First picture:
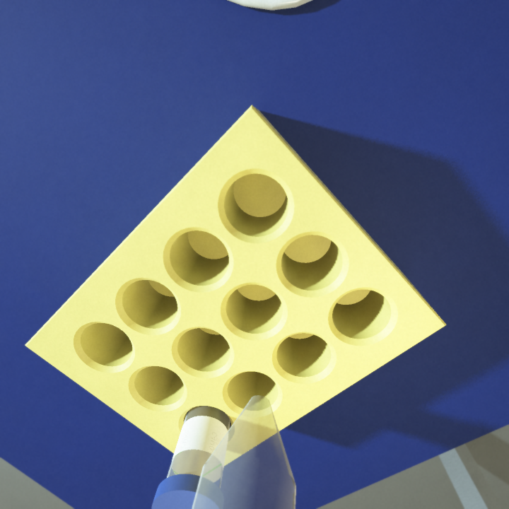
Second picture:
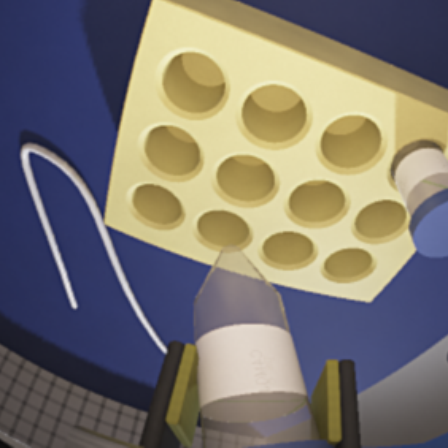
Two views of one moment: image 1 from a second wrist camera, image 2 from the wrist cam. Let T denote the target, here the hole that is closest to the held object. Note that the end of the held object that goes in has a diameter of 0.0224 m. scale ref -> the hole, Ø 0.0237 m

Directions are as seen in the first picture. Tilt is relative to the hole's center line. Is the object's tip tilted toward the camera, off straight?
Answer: Yes.
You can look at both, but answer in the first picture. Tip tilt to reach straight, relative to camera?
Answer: 11° away from the camera.
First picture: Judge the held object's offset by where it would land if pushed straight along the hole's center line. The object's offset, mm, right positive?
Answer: 4.8 mm
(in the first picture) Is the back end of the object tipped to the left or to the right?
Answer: left
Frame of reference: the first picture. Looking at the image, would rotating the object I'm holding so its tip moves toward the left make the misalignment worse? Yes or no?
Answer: No
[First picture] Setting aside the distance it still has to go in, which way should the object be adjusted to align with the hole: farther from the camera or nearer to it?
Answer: Nearer
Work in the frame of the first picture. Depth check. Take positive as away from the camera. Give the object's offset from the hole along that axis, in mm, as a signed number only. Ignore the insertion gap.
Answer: +2.1
